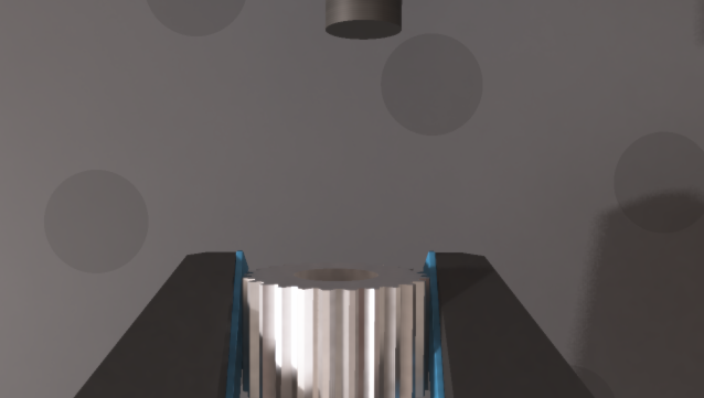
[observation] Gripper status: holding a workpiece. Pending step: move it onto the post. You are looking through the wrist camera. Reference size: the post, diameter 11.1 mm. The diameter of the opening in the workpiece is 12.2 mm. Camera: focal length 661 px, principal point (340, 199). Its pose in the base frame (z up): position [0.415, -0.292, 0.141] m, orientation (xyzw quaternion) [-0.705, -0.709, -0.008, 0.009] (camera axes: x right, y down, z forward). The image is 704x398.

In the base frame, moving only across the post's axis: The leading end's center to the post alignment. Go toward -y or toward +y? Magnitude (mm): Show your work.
Move to the right ≈ 3.7 mm, along [0.00, 1.00, 0.04]
Move further from the camera ≈ 0.6 mm, along [0.00, 0.04, -1.00]
y: 3.7 × 1.0 + 0.6 × 0.04 = 3.7 mm
Answer: 3.7 mm +y
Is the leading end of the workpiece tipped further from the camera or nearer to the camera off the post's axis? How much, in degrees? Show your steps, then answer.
If it were straight, the workpiece would be seen about 96° from end-on
It's seen about 99° from end-on
Its tail end leans 99 - 96 = 3° further from the camera, so its leading end points nearer to the camera
Answer: 3 degrees nearer
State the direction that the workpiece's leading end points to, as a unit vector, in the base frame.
[-1.00, 0.00, 0.04]
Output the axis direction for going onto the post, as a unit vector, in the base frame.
[-1.00, 0.00, 0.00]
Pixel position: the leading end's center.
(336, 274)
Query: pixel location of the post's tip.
(363, 30)
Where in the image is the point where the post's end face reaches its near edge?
(364, 19)
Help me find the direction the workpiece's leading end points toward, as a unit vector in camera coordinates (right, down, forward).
[0.00, -1.00, -0.04]
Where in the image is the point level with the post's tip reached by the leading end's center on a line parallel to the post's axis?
(337, 28)
